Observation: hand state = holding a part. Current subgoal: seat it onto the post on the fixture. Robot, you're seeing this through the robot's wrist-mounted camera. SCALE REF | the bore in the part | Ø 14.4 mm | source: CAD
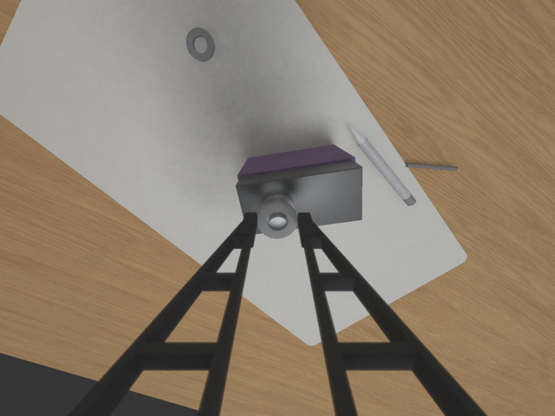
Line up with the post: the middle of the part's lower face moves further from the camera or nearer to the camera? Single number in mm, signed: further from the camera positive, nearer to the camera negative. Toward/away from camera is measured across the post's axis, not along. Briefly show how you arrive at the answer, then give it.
Leading end at x=277, y=218, post at x=278, y=225
Gap along the axis ≈ 0.9 mm
Pushed straight on, it lands at x=277, y=218
Its miss has a component of 7.6 px nearer to the camera
Scale that way ≈ 1.26 px/mm
Offset = 7.6 / 1.26 = 6.0 mm
Answer: 6.0
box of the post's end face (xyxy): [268, 217, 287, 234]
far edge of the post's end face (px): x=278, y=234
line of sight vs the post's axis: 29°
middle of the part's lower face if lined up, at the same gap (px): x=278, y=226
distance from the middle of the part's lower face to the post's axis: 6.1 mm
